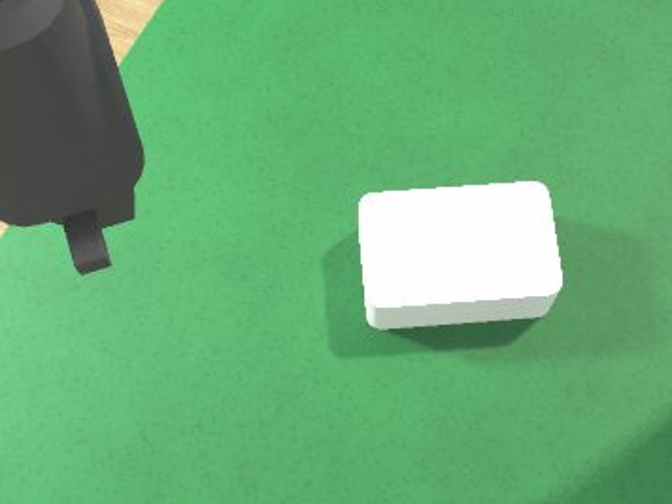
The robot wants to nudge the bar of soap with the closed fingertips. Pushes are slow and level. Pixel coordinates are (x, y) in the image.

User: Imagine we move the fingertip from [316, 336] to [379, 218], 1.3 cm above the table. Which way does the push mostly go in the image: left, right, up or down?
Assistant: up

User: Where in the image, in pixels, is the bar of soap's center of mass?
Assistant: [456, 256]

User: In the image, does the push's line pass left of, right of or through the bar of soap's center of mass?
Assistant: Left of it

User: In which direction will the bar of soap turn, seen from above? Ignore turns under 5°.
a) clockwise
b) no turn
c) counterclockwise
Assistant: a
